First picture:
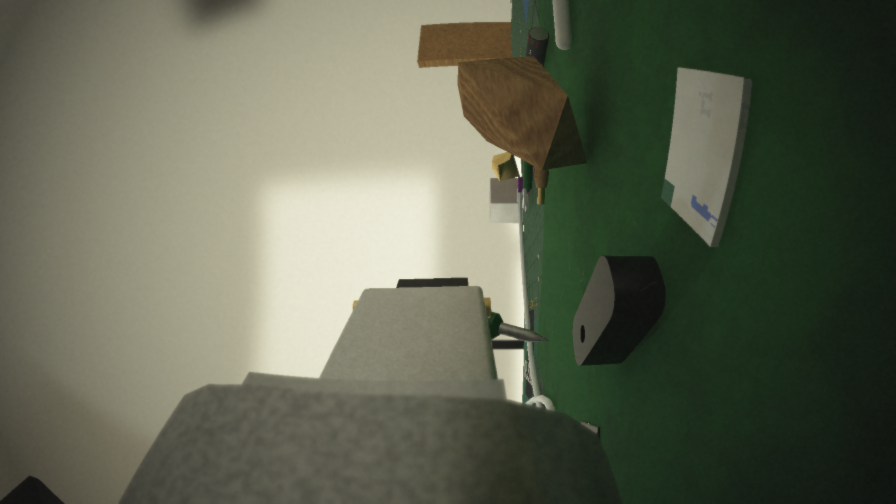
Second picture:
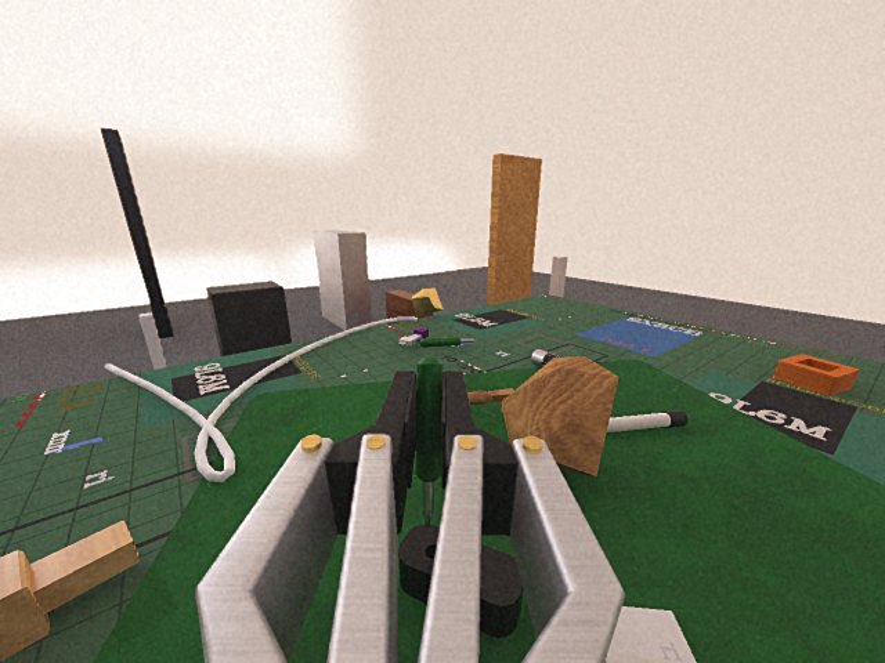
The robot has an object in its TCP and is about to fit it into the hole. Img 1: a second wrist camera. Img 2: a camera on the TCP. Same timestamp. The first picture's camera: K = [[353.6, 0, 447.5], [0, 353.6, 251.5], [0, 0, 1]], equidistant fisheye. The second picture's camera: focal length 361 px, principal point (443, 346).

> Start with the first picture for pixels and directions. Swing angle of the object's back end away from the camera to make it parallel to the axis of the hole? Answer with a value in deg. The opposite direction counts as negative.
-18.3
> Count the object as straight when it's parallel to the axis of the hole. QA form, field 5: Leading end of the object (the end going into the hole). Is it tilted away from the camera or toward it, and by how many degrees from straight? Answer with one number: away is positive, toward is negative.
-18.3°
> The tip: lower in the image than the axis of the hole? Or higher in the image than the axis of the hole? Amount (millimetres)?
Lower, 2 mm
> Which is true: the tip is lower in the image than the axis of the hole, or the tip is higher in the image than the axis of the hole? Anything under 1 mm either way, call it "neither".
Lower
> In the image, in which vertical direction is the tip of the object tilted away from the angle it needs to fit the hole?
Down
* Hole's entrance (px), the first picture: (582, 333)
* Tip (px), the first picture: (548, 340)
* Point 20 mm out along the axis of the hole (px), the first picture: (520, 334)
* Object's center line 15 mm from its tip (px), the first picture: (503, 329)
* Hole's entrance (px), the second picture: (433, 551)
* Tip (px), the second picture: (427, 529)
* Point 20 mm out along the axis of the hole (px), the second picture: (432, 506)
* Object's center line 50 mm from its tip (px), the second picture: (429, 379)
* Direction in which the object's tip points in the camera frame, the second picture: [-0.01, 1.00, -0.06]
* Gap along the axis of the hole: 11 mm
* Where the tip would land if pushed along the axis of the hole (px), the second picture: (428, 553)
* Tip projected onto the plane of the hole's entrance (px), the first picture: (582, 340)
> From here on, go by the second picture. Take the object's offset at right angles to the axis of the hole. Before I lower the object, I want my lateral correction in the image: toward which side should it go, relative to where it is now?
The right.
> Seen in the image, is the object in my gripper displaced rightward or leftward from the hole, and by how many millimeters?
Leftward, 2 mm
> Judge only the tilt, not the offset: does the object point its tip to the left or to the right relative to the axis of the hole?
Left
